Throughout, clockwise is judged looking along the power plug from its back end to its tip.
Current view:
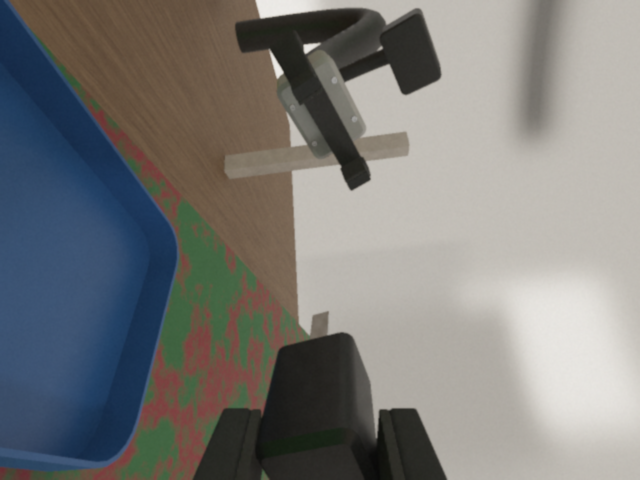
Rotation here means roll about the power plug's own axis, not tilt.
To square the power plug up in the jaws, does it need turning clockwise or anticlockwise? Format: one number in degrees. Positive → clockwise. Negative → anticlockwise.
19
